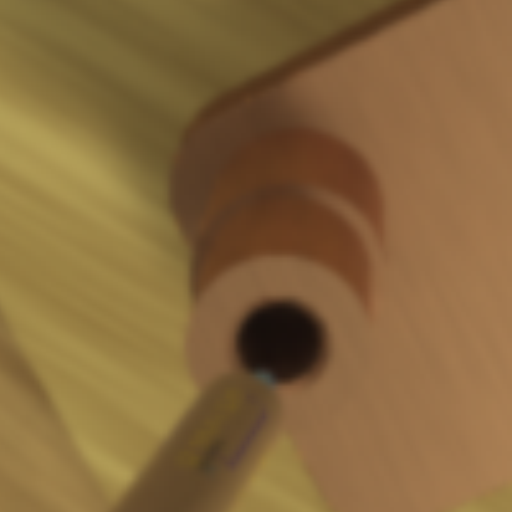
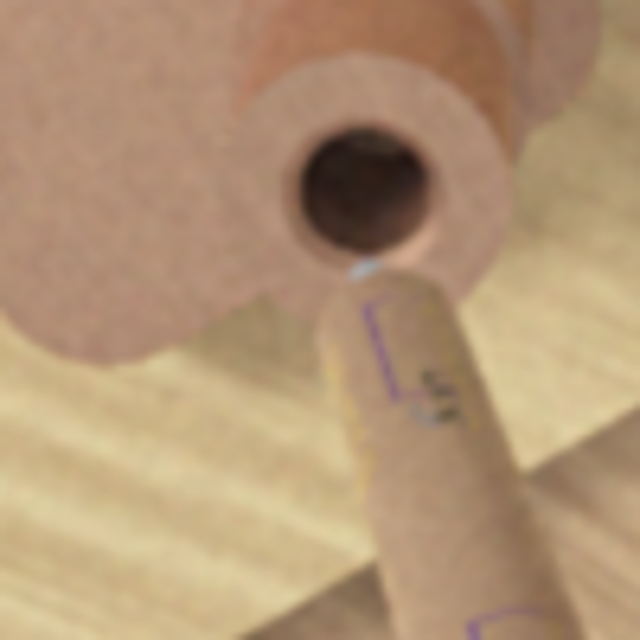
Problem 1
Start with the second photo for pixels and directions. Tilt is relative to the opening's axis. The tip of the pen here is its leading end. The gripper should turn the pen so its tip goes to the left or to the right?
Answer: So the tip goes to the right.
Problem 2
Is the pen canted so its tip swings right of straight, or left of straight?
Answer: Left
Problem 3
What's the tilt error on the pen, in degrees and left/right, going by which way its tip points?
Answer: 9° left
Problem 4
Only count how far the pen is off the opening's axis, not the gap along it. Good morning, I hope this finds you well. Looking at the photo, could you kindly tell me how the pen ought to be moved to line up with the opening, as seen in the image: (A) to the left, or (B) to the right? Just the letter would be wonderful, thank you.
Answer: A
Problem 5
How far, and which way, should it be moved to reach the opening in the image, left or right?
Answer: 1.0 mm left
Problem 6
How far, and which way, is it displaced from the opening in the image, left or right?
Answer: 1.0 mm right
